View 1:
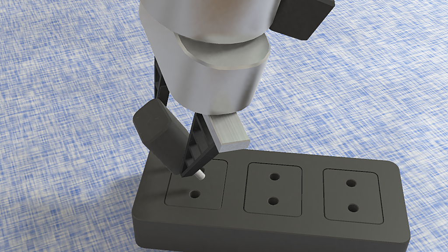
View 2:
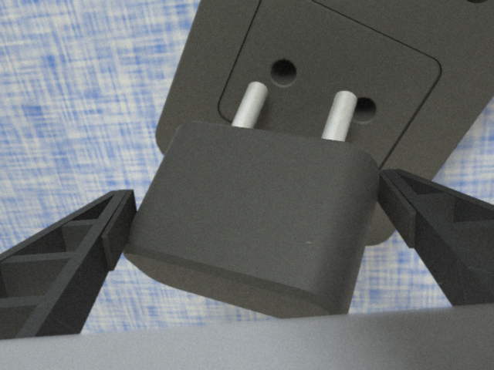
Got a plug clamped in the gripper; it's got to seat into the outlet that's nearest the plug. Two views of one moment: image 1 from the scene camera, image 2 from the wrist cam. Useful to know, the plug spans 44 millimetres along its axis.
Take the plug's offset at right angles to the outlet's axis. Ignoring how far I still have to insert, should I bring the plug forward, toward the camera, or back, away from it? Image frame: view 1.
I should bring it forward.
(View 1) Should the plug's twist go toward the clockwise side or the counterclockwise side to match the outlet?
clockwise
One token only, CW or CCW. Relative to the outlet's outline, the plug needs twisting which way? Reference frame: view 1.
CW
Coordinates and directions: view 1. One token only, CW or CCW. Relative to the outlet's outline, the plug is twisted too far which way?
CCW
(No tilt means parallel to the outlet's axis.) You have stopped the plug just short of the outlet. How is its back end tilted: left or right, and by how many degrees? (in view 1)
Left, 34.2°
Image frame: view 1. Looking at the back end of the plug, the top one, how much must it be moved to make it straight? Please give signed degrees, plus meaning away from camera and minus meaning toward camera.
-4.4°
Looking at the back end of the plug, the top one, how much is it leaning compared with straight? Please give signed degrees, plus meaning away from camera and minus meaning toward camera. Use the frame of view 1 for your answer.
+4.4°
